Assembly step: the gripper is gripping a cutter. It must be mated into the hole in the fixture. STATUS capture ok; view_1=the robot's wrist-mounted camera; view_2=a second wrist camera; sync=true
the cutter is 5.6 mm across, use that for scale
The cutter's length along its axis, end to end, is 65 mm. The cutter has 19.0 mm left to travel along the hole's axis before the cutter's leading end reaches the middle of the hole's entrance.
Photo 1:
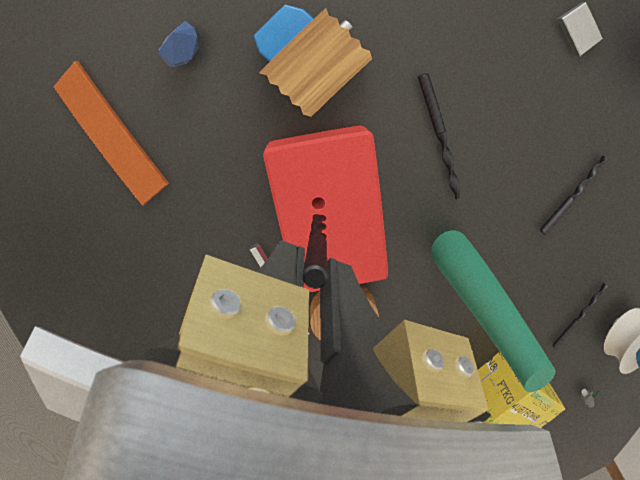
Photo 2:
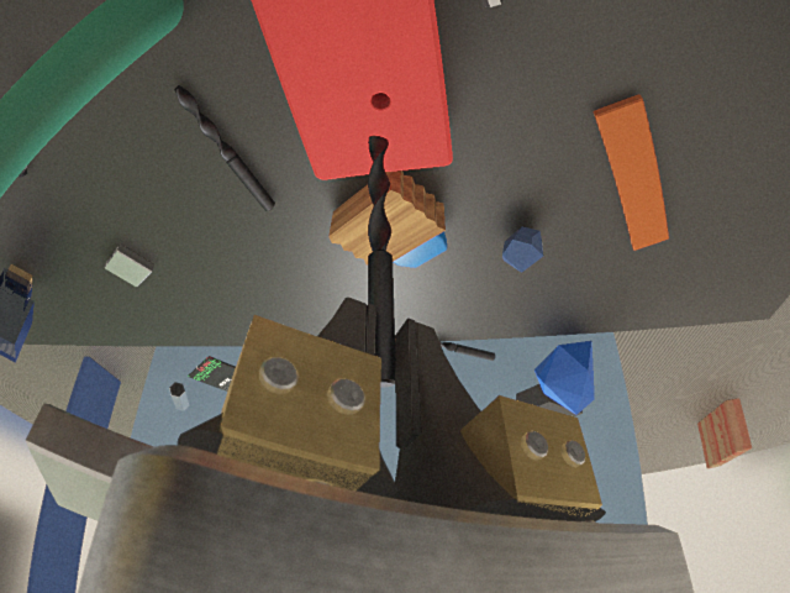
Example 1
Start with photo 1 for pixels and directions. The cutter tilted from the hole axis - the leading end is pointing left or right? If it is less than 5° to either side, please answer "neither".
neither

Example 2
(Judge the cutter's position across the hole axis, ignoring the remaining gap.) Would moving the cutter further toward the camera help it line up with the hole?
No

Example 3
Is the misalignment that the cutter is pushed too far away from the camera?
No

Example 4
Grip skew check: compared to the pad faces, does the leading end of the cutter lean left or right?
Right

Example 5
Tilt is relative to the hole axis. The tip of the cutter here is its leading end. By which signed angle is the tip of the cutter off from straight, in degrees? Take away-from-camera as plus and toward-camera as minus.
+11°

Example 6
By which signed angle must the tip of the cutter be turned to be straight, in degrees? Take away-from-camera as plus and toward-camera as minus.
-11°

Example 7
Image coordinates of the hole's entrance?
(318, 203)

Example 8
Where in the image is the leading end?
(319, 217)

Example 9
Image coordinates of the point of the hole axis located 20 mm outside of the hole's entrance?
(320, 221)

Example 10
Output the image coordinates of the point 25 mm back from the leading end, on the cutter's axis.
(318, 233)

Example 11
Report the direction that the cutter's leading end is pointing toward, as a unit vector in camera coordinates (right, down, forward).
[0.02, -0.27, 0.96]

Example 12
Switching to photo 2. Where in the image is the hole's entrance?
(380, 101)

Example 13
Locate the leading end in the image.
(378, 139)

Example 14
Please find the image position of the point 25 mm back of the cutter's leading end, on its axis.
(379, 214)

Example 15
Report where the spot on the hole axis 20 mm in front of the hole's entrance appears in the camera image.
(376, 138)

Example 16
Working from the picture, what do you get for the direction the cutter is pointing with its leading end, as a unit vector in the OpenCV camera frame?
[-0.03, -0.91, 0.41]

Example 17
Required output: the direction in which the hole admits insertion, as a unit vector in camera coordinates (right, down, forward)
[0.04, -0.82, 0.58]

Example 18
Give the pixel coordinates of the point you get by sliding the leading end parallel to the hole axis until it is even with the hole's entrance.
(382, 104)

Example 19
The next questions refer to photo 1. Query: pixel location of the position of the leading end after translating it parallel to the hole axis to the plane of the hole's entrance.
(317, 201)

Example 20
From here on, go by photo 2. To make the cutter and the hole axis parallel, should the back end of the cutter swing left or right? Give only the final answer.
Left
